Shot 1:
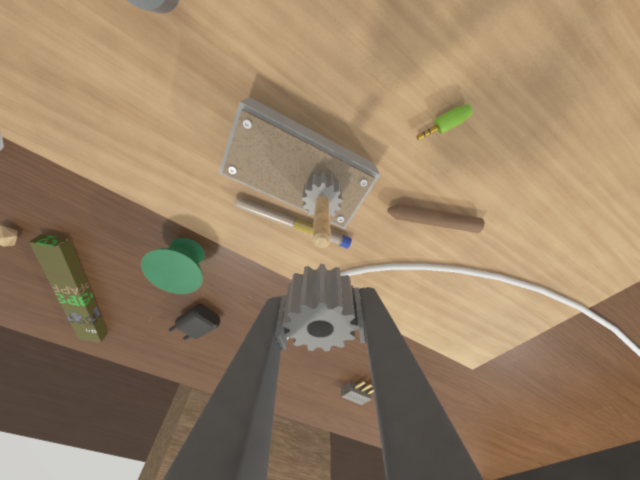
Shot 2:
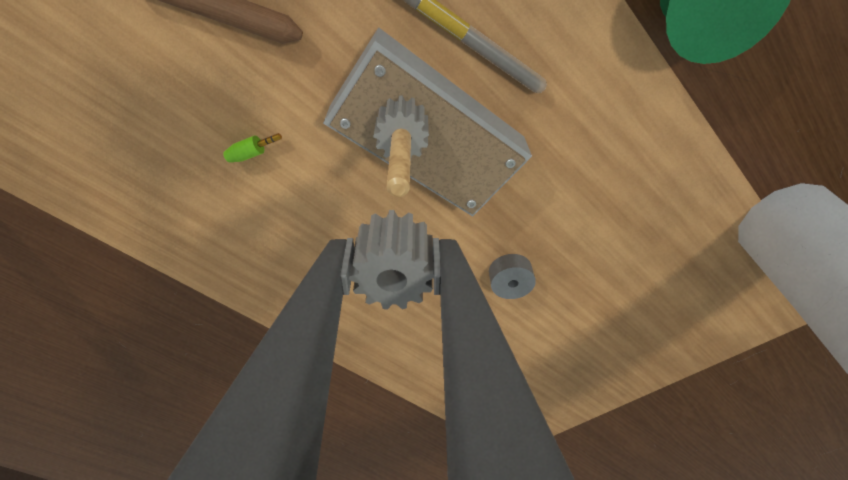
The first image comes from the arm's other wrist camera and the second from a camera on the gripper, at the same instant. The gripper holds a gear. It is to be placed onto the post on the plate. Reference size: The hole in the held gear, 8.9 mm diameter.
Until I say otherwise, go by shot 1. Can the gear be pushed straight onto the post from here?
Yes. It's lined up and straight, so push it straight on.
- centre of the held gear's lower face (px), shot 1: (320, 288)
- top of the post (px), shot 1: (321, 242)
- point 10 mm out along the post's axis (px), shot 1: (321, 255)
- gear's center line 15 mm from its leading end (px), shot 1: (320, 321)
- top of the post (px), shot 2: (397, 189)
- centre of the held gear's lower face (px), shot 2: (394, 241)
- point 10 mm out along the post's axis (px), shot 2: (396, 204)
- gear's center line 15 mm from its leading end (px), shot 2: (392, 273)
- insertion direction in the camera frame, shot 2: [0.00, -0.63, 0.77]
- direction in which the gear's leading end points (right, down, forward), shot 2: [0.00, -0.63, 0.77]
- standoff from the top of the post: 31 mm
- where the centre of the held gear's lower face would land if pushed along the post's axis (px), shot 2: (398, 189)
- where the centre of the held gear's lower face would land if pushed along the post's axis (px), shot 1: (321, 242)
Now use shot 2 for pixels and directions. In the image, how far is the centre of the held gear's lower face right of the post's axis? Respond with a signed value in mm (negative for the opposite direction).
0
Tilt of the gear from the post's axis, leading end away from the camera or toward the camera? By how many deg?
0°
